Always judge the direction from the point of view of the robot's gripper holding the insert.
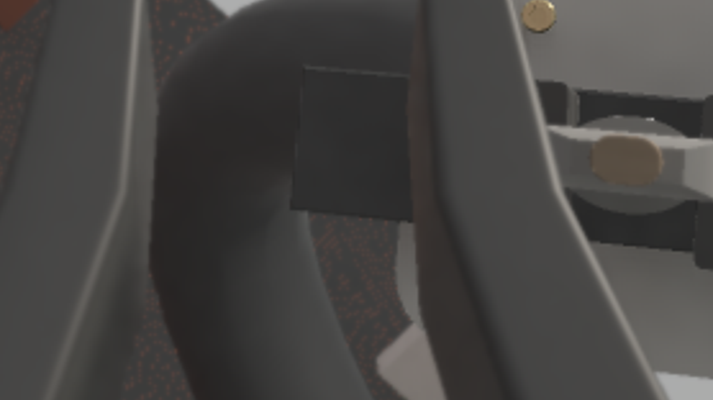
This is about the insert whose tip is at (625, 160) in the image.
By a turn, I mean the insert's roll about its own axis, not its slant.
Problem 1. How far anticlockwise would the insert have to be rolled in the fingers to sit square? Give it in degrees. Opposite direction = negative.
0
